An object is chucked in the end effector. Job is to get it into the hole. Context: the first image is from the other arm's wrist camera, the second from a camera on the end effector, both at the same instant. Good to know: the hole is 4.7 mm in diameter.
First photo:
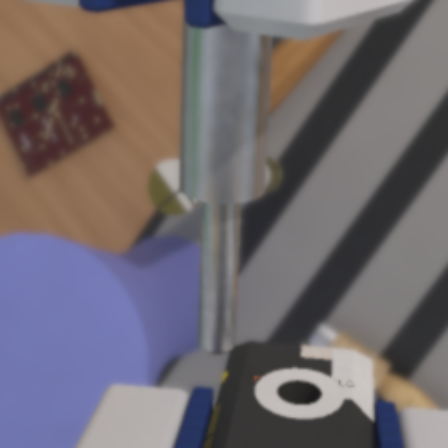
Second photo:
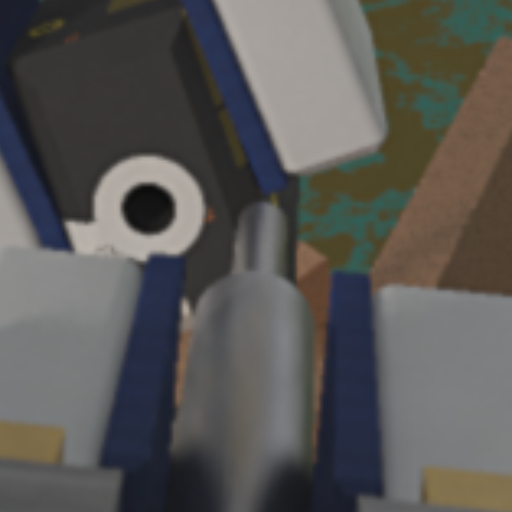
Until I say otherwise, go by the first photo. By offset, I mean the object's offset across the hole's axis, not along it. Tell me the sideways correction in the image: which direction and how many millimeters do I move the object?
Right, 8.9 mm
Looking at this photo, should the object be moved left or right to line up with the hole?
It should be moved right.
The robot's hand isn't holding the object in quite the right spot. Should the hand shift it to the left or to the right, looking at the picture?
It should shift it to the right.
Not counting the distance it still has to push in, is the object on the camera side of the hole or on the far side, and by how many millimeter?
On the far side, 3.7 mm.
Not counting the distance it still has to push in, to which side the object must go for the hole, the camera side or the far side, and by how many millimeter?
To the camera side, 3.7 mm.
